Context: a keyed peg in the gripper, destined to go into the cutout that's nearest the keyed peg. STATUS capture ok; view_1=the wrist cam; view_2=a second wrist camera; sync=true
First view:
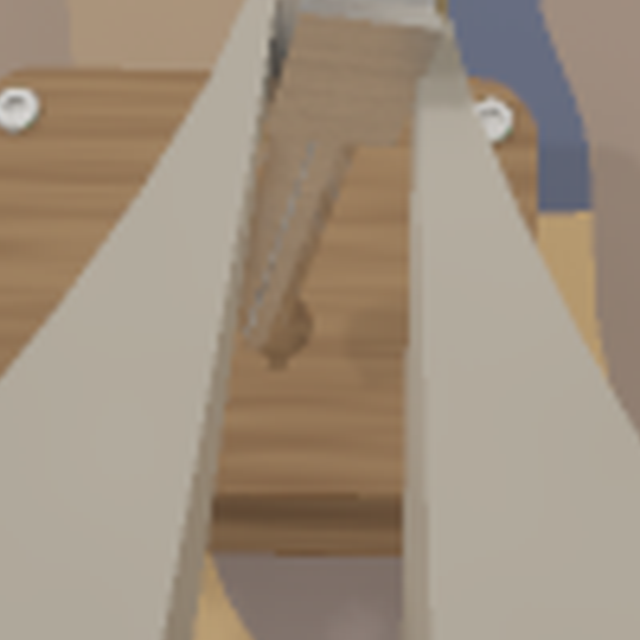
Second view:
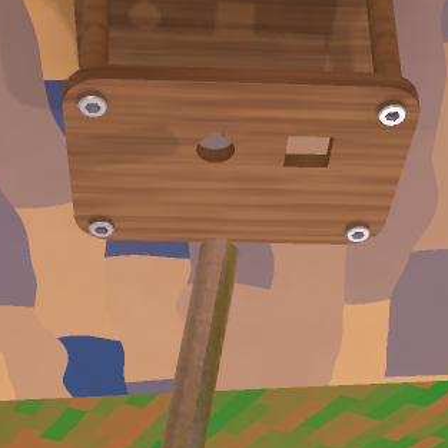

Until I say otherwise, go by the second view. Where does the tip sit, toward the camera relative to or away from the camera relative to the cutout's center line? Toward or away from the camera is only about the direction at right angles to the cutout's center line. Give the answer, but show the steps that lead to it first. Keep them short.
The second view: tip at (220, 251), cutout at (215, 150)
The first view: tip at (257, 301), cutout at (279, 326)
Let g be the gap along the axis, d the offset away from the second view's camera, and s the offset to the right in the second view
s ≈ 0.3 mm
In the second view it looks 17.0 mm out along the axis: 0.76 g + 0.65 d = 17.0
In the first view it looks 2.9 mm out along the axis: 0.26 g + 0.93 d + 0.25 s = 2.9
Solving: g = 26.0 mm, d = -4.2 mm
Final answer: Toward

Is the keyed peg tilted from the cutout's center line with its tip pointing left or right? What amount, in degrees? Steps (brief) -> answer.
Tip at (220, 251)
30 mm back along its center line: (190, 405)
If it were straight, that would be at (224, 403)
The difference has a component of 33.7 px left
At about 6.11 px/mm, that's 33.7 / 6.11 = 5.5 mm
Its back end leans asin(5.5 / 30) = 11° that way, so its tip points right
Final answer: Right, 11°

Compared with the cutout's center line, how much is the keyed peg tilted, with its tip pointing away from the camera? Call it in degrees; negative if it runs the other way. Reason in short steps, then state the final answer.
If it were straight, the keyed peg would be seen about 55° from end-on
It's seen about 58° from end-on
Its back end leans 58 - 55 = 3° away from the camera, so its tip points toward the camera
Final answer: -3

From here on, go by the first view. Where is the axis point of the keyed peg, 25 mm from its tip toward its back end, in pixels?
(288, 213)

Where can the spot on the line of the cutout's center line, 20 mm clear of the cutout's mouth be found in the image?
(265, 275)

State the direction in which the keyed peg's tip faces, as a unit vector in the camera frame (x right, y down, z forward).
[-0.20, 0.50, 0.84]

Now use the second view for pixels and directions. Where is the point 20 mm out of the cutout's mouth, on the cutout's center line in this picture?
(217, 237)

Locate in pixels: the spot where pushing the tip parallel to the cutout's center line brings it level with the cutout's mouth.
(216, 134)

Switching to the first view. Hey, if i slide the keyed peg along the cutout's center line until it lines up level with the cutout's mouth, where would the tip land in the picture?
(276, 364)

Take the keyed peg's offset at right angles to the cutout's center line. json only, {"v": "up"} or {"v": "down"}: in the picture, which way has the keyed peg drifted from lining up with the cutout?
{"v": "down"}
